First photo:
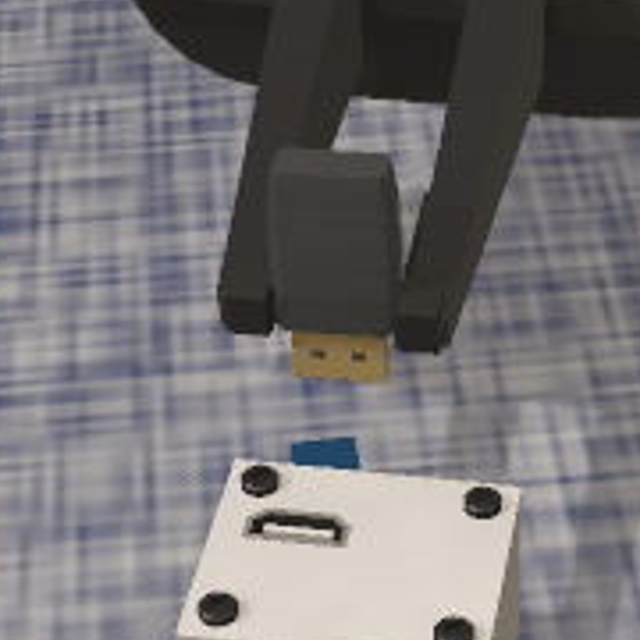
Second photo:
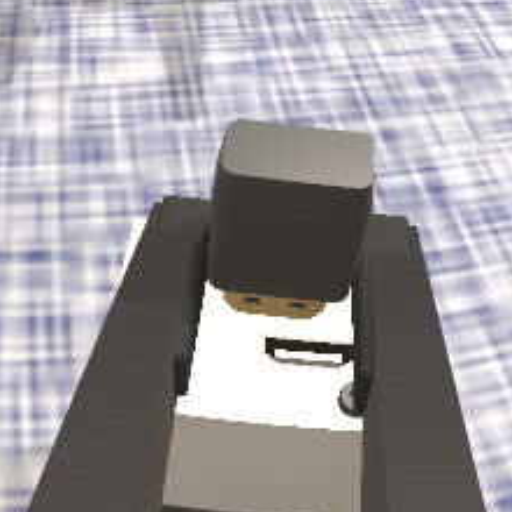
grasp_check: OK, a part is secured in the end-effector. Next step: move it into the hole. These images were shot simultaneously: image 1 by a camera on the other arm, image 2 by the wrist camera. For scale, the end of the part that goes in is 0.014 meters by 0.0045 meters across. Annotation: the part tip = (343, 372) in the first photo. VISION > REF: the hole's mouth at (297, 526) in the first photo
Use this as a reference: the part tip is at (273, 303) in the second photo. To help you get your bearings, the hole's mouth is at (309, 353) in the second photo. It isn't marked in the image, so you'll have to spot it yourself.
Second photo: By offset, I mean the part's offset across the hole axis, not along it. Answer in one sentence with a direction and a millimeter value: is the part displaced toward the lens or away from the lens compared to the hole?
It is displaced 9 mm toward the lens.
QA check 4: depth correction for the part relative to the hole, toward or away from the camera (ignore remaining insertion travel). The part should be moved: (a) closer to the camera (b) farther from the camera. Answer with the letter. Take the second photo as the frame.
b
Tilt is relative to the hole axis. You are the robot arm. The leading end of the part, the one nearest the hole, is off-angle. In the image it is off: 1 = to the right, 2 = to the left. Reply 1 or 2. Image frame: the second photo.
2
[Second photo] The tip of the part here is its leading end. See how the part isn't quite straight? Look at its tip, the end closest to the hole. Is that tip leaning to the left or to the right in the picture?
Left
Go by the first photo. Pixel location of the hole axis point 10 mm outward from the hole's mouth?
(293, 478)
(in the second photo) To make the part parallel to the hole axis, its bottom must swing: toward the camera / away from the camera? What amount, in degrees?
toward, 7°
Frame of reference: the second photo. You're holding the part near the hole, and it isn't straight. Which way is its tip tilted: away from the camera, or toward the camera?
away
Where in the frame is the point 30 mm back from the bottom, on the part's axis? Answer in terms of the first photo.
(332, 188)
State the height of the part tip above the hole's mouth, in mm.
25 mm
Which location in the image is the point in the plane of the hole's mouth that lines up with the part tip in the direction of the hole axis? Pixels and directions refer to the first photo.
(350, 495)
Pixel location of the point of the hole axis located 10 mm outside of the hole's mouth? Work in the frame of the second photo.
(315, 319)
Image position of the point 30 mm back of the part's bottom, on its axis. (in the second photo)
(295, 174)
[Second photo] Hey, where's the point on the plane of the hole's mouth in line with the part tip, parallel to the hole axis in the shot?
(263, 392)
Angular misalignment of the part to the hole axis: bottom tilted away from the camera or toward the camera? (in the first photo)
toward
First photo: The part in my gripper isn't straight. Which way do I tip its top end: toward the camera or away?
Toward the camera.
